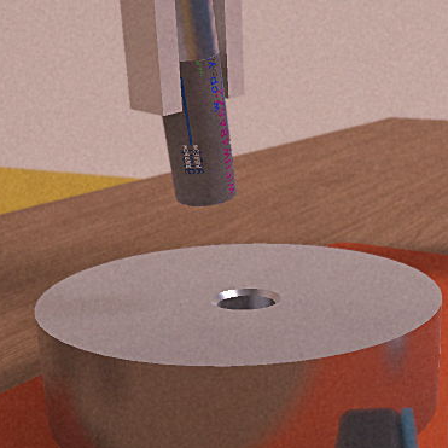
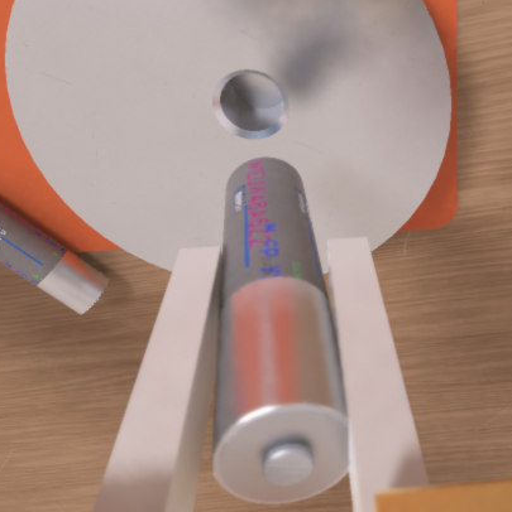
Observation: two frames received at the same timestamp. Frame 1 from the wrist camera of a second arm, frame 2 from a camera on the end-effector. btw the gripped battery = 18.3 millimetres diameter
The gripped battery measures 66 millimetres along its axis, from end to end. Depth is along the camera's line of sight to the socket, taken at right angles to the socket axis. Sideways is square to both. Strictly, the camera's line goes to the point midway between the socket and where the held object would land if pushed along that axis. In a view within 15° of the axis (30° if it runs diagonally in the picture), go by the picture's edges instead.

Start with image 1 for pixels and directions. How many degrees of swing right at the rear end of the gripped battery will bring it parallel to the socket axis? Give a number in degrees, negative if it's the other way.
5
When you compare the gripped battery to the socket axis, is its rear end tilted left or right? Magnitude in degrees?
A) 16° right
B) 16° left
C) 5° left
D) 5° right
C
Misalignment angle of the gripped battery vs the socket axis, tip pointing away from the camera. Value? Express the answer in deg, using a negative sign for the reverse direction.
11
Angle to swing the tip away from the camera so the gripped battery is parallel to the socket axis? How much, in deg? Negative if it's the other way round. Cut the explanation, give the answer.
-11
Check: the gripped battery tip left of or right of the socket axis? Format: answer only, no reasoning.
left
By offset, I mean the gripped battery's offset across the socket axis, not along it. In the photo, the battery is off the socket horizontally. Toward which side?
The left side
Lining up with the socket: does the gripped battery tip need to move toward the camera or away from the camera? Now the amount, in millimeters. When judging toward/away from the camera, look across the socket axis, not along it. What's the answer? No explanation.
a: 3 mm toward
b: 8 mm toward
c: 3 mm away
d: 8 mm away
c
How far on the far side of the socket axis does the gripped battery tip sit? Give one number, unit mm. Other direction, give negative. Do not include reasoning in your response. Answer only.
-3
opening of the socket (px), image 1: [246, 298]
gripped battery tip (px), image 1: [206, 195]
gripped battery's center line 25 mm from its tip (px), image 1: [194, 114]
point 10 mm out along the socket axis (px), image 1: [245, 269]
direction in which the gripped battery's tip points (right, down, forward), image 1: [0.02, 0.87, 0.49]
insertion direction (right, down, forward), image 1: [-0.02, 0.95, 0.30]
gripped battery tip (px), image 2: [265, 190]
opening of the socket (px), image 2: [250, 105]
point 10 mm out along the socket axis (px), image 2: [244, 121]
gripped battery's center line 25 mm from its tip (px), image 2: [270, 256]
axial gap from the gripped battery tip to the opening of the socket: 34 mm
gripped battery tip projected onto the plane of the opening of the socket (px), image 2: [283, 124]
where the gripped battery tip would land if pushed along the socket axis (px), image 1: [212, 302]
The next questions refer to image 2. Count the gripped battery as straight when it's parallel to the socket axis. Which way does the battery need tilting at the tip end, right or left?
Right
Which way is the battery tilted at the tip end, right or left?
Left
